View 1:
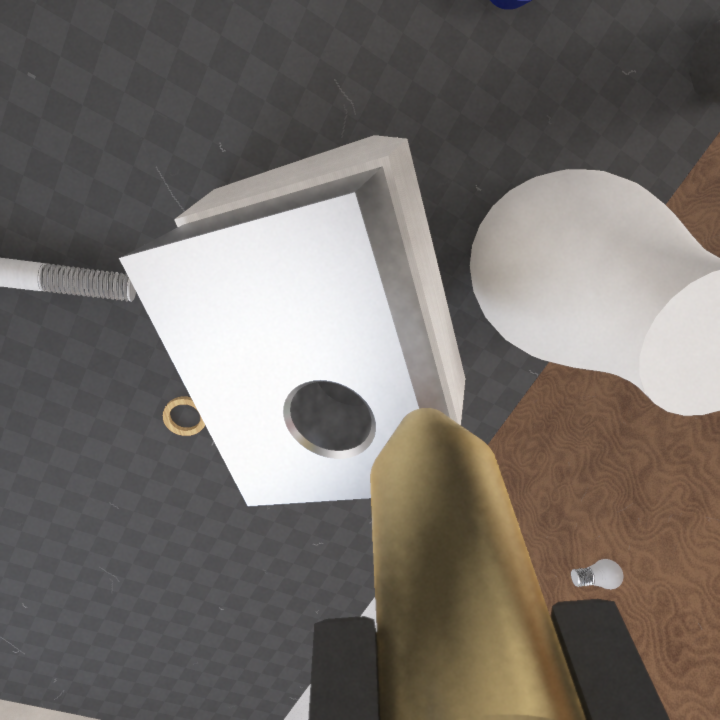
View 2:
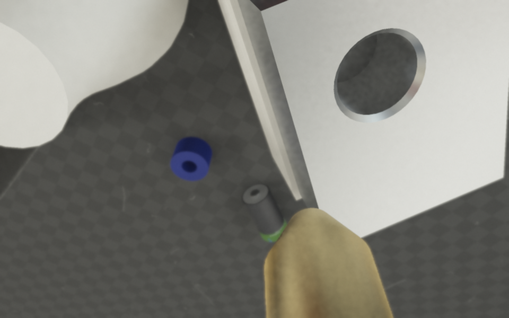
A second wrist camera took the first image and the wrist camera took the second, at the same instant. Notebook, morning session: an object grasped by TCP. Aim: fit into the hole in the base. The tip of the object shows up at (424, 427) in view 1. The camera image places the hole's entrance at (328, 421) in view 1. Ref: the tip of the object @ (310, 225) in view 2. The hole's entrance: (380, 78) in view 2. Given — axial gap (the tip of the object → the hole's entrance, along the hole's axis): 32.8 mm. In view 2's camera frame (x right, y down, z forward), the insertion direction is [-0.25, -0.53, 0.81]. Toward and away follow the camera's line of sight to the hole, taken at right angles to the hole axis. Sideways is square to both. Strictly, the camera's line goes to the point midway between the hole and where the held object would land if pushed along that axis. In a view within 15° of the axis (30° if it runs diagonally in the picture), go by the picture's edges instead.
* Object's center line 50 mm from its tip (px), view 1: (461, 622)
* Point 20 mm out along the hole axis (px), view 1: (310, 459)
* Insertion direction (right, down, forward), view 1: [0.22, -0.49, 0.84]
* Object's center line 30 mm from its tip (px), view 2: (326, 309)
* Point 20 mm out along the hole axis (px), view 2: (413, 104)
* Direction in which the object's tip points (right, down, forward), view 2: [-0.01, -0.53, 0.85]
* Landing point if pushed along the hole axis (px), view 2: (277, 163)
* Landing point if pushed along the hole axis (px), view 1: (437, 362)
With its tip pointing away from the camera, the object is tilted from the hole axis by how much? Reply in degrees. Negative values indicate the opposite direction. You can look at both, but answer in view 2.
10
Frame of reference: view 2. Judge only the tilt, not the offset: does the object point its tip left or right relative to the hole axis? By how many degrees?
Right, 10°
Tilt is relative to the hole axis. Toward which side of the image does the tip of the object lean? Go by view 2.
Right
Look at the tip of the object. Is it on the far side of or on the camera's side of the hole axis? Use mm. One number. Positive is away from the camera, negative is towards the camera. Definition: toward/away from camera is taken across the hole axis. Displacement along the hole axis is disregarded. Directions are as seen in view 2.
0
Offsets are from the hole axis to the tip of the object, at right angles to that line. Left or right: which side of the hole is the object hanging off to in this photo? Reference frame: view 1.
right
